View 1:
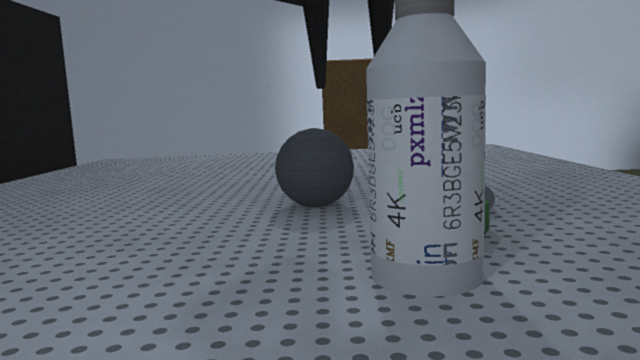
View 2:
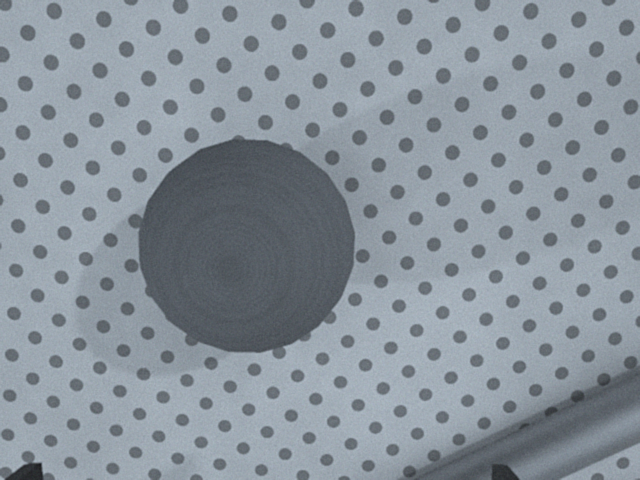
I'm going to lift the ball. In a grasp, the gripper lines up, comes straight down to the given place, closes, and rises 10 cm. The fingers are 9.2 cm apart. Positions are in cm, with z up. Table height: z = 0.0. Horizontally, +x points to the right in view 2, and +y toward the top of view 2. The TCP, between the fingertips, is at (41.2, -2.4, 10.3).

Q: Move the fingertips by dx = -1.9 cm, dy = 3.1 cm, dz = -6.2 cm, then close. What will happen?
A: It's held firmly, and lifts cleanly.

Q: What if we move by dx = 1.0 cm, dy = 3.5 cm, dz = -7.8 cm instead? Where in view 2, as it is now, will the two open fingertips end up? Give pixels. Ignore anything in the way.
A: (189, 243) and (443, 244)

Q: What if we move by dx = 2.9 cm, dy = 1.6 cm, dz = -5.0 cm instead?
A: (228, 319) and (526, 321)

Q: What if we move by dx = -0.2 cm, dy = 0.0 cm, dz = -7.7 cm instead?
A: (160, 335) and (406, 336)

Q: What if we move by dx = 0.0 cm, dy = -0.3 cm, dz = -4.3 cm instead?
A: (130, 388) and (436, 389)

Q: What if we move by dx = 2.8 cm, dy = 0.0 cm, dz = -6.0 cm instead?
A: (234, 355) and (509, 356)

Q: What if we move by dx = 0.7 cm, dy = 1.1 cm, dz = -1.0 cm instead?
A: (97, 400) and (508, 401)
